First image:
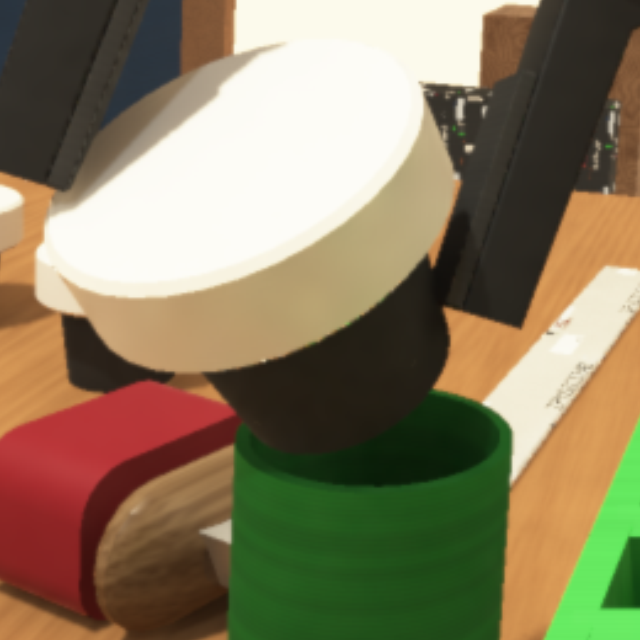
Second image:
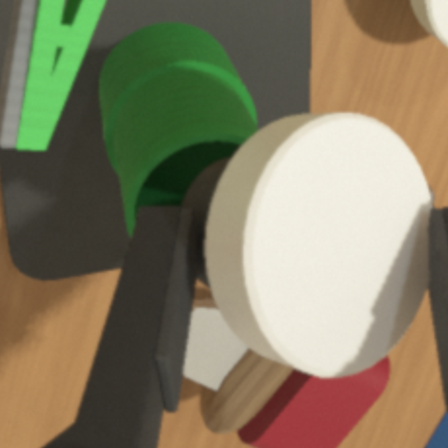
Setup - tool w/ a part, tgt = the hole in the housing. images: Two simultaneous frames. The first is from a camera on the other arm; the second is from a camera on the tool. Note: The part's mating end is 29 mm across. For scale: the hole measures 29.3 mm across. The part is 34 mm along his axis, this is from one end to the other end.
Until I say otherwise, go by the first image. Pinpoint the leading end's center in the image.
[347, 367]
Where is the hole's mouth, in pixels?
[377, 433]
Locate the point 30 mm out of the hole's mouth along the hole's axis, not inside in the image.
[389, 188]
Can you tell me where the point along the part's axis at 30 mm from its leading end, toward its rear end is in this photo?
[246, 175]
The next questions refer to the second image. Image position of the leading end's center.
[235, 223]
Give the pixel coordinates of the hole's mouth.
[208, 206]
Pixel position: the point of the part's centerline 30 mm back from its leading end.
[337, 238]
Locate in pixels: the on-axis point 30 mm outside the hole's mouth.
[240, 302]
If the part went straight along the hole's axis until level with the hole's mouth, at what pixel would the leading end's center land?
[226, 200]
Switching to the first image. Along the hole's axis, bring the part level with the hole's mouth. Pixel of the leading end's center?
[343, 437]
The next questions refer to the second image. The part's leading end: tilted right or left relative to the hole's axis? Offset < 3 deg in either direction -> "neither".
left
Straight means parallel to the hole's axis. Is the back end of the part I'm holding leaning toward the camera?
Yes.
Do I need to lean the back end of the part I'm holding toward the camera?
No.
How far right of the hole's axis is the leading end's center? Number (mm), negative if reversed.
3.9
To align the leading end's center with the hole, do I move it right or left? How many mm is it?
left, 3.9 mm
